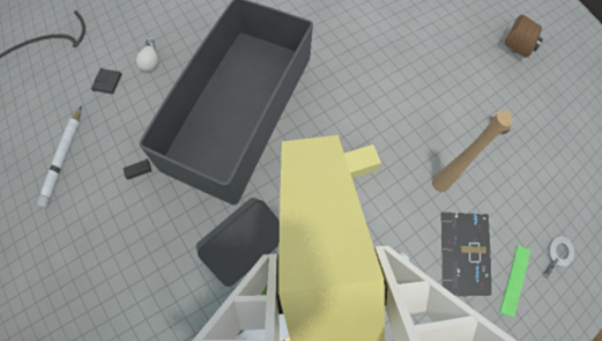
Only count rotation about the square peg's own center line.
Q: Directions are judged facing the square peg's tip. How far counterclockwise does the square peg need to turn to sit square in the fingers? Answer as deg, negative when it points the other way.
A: 4

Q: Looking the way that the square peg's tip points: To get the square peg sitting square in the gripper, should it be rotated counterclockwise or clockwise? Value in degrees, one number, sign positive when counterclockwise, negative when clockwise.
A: -4
